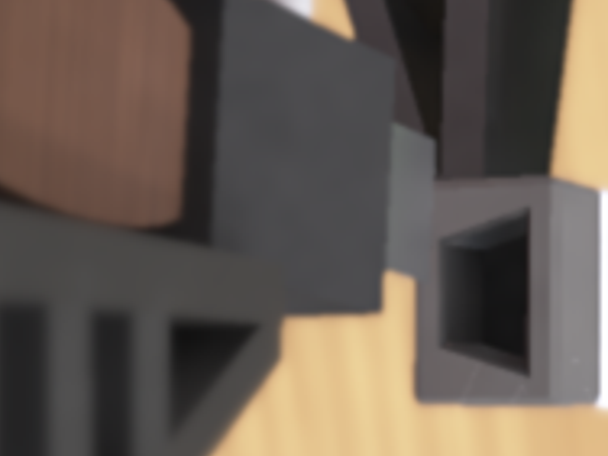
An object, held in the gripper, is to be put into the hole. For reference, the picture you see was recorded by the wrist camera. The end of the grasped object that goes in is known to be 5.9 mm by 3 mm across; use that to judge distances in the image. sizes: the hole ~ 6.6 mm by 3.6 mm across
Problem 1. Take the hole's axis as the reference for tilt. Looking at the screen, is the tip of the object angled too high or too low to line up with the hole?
Too low

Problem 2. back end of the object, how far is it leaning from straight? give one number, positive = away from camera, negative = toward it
+9°

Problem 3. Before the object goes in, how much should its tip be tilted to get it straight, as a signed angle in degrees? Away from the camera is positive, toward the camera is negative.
+9°

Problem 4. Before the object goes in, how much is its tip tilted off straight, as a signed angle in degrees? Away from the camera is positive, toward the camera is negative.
-9°

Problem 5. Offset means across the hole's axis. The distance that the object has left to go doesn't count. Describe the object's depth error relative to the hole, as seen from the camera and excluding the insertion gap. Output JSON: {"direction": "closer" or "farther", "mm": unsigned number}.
{"direction": "farther", "mm": 2.1}

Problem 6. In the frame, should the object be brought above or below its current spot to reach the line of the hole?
Below
